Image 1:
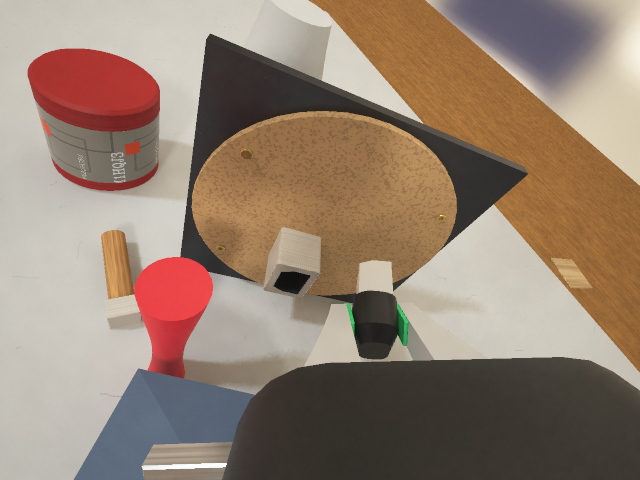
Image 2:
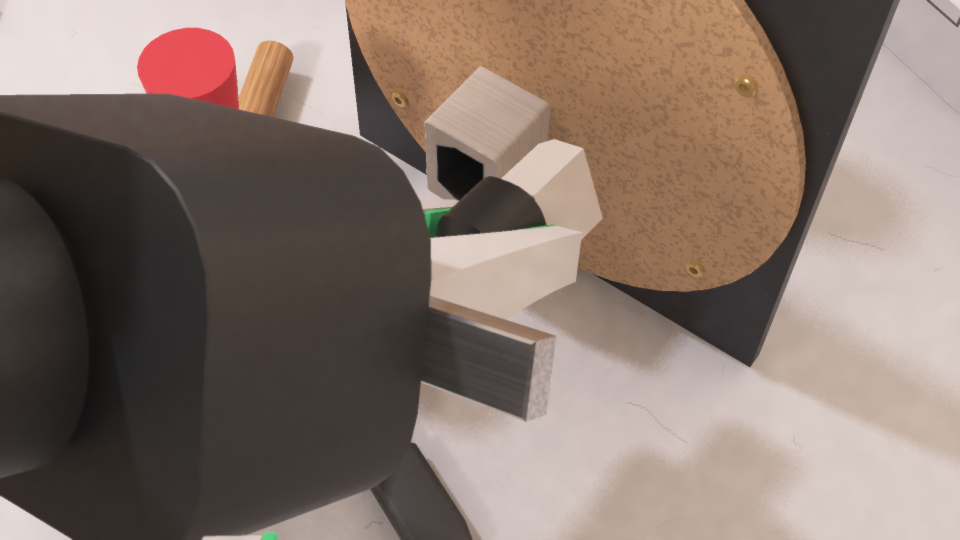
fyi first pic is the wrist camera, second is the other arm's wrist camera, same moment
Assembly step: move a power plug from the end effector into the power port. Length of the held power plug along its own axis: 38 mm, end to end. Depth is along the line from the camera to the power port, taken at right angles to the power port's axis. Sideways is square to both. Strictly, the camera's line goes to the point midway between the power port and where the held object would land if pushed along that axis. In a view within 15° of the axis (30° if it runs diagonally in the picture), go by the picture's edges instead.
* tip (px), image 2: (570, 175)
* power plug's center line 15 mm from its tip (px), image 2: (527, 216)
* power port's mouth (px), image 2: (460, 176)
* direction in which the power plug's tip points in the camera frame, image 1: [0.08, -0.75, 0.66]
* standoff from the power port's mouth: 2.0 mm
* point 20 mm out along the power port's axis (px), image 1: (287, 318)
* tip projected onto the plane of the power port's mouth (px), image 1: (372, 269)
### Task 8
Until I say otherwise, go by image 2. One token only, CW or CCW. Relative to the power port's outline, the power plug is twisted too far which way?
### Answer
CCW
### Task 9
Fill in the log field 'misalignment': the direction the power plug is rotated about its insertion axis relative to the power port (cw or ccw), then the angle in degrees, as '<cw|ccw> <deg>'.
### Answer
ccw 22
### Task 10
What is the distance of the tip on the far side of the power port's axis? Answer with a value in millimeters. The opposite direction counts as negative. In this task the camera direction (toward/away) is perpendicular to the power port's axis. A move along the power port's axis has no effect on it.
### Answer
-37.7
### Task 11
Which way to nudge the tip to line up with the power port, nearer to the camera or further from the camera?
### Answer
further
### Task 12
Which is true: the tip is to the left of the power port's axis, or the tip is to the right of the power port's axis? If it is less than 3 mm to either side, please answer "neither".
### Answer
right
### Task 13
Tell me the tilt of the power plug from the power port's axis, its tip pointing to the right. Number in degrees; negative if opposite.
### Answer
4
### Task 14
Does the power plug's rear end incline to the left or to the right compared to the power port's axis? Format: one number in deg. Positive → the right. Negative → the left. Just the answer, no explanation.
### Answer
-4
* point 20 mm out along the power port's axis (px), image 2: (410, 228)
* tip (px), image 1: (372, 272)
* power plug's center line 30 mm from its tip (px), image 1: (373, 332)
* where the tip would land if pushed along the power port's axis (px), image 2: (575, 169)
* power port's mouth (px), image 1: (290, 282)
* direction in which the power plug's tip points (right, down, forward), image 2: [0.65, -0.63, 0.43]
